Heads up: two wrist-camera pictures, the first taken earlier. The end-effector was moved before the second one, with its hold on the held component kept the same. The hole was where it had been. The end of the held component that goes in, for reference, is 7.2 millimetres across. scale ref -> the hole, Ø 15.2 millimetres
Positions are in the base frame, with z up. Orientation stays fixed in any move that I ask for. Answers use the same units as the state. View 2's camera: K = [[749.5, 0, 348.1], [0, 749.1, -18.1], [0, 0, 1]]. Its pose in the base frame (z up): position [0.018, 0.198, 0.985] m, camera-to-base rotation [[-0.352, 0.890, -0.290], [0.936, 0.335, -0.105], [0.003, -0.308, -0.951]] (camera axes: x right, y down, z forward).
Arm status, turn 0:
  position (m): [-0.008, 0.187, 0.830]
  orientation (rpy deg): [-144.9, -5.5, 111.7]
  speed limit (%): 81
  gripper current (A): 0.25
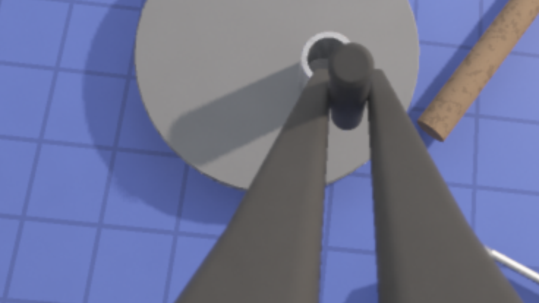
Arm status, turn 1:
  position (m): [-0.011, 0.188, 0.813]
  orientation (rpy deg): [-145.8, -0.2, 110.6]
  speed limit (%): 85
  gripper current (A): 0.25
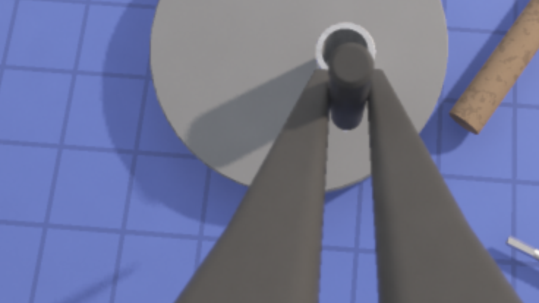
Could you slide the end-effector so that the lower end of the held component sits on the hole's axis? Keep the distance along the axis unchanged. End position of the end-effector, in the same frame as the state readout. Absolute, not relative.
[-0.035, 0.179, 0.813]
